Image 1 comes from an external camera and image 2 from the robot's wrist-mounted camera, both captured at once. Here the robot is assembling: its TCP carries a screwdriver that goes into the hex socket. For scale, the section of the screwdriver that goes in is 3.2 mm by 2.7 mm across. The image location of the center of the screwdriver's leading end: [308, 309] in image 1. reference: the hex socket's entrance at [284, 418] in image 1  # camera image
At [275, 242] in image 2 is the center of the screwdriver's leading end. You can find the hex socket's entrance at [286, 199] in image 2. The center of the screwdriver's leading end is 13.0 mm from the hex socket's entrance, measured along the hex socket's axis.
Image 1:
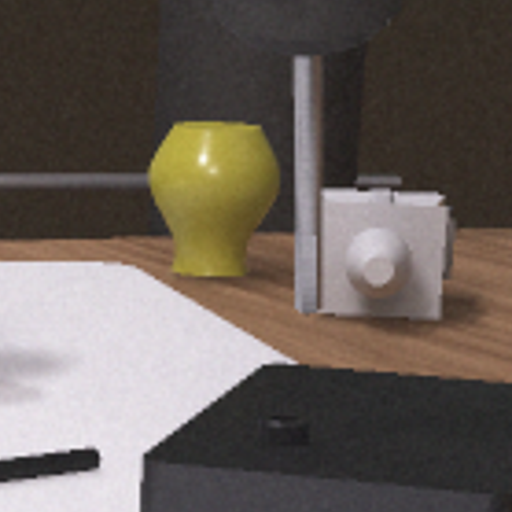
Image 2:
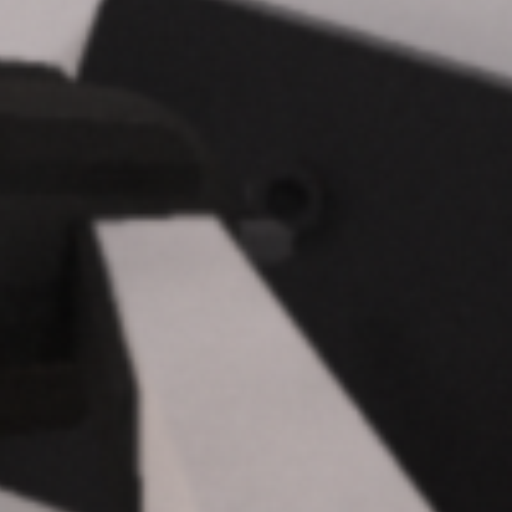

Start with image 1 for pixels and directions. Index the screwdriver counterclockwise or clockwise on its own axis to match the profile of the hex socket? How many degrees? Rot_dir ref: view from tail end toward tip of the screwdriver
Unclear from this view: somewhere between 26° clockwise and 4° counterclockwise. A closer look or another angle would help.
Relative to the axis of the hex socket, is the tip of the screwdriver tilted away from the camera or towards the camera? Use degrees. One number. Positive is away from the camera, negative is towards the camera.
18
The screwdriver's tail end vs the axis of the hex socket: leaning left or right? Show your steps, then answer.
Tip at [308, 309]
30 mm back along its center line: [307, 64]
If it were straight, that would be at [325, 45]
The difference has a component of 16.6 px left
At about 9.03 px/mm, that's 16.6 / 9.03 = 1.8 mm
Its tail end leans asin(1.8 / 30) = 3° that way, so its tip points right
So: left
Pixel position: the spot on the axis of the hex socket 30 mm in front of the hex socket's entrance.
[301, 160]
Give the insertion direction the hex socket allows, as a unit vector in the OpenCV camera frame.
[-0.03, 0.96, 0.27]
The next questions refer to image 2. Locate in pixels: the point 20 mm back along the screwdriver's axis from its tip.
[180, 244]
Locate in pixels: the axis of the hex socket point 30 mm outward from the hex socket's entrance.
[276, 241]
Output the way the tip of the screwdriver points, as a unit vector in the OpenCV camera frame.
[0.48, 0.02, 0.88]
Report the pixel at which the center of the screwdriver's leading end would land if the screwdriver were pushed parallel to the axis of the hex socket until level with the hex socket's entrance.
[280, 224]
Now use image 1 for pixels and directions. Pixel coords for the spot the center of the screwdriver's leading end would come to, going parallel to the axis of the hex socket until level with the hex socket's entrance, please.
[301, 419]
